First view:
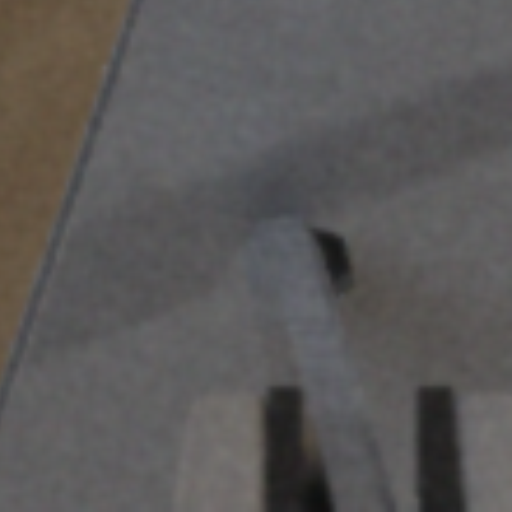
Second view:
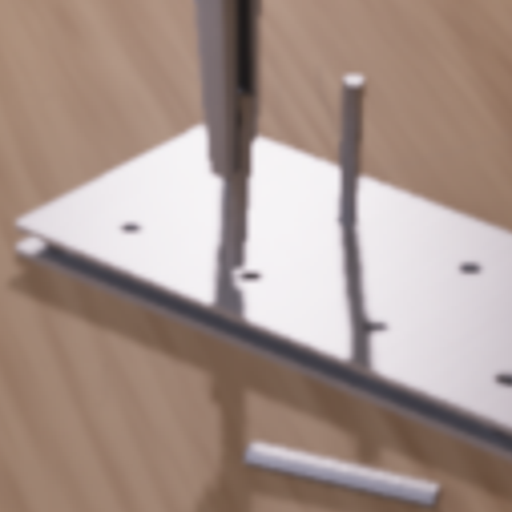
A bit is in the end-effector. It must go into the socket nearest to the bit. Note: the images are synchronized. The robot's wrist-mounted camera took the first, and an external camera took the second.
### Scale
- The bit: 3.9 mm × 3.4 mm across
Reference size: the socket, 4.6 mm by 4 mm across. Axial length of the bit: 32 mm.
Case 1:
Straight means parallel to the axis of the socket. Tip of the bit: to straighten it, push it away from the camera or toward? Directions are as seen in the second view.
Away
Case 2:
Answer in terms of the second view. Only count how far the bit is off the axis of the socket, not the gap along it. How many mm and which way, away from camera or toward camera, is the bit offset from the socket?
0.7 mm toward the camera.
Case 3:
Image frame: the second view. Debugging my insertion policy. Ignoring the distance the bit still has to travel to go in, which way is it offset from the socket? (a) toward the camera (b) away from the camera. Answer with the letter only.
a
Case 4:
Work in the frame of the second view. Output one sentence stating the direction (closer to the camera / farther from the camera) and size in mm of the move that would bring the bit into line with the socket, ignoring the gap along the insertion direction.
Move it 0.7 mm farther from the camera.
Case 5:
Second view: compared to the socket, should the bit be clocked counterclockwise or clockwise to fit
clockwise
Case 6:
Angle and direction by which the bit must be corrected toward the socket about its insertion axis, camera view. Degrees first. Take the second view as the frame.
19° clockwise
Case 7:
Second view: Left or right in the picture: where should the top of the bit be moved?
Left
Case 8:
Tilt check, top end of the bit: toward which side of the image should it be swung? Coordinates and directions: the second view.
Left
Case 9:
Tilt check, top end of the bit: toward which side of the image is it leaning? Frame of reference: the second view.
Right
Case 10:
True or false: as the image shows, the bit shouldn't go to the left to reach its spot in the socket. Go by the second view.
True
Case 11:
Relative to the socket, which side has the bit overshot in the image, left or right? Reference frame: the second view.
Left
